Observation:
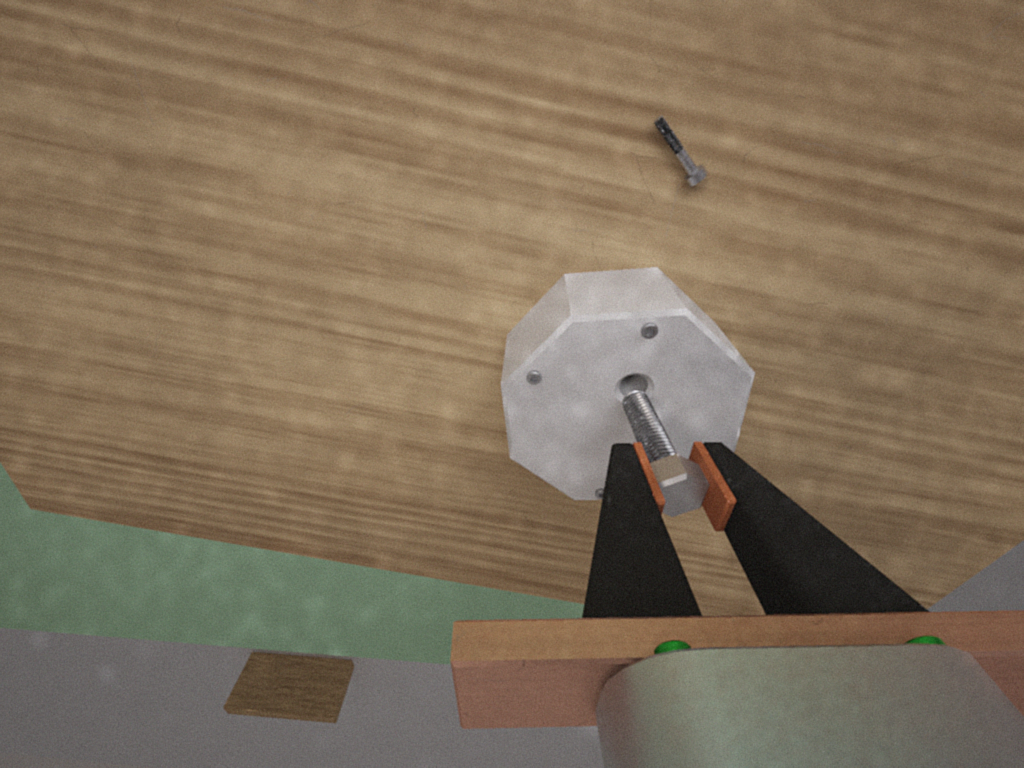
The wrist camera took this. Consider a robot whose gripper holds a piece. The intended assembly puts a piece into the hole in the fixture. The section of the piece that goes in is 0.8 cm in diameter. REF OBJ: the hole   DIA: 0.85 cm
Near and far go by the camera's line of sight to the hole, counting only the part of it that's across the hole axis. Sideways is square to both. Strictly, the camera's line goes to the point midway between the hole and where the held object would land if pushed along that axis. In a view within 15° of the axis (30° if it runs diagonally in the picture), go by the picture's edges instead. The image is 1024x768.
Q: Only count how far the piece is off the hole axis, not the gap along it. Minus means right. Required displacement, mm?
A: -1 mm
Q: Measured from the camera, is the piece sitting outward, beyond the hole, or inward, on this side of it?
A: Outward
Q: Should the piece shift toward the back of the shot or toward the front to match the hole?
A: Toward the front
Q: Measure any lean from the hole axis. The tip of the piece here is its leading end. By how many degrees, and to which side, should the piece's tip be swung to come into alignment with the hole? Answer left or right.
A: 4 degrees, right
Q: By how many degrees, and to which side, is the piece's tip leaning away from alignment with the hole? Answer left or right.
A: 4 degrees, left
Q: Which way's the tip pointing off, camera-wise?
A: Toward the camera.
